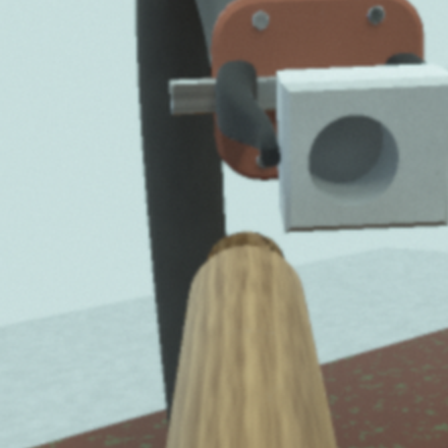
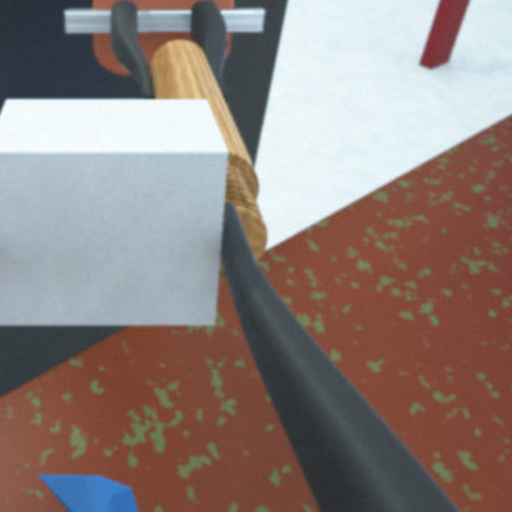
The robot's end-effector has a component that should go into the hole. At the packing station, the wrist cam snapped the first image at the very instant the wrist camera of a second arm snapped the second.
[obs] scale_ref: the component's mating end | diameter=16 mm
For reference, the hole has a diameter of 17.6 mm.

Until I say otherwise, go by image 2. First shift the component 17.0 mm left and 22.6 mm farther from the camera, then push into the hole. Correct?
Not yet. That move goes the wrong way. Move the component 17.0 mm left and 22.6 mm closer to the camera. Then slide it straight in.
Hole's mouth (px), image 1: (353, 161)
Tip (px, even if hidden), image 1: (246, 269)
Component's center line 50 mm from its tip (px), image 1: (248, 364)
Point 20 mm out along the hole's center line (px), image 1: (367, 183)
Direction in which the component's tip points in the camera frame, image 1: [0.01, -0.37, 0.93]
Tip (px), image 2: (230, 241)
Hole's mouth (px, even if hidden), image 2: (123, 177)
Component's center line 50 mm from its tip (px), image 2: (199, 136)
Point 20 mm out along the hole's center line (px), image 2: (121, 133)
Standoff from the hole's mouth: 8.5 mm
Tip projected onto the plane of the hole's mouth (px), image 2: (237, 265)
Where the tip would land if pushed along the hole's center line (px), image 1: (245, 256)

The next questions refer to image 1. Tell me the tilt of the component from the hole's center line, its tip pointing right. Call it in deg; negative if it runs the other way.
0
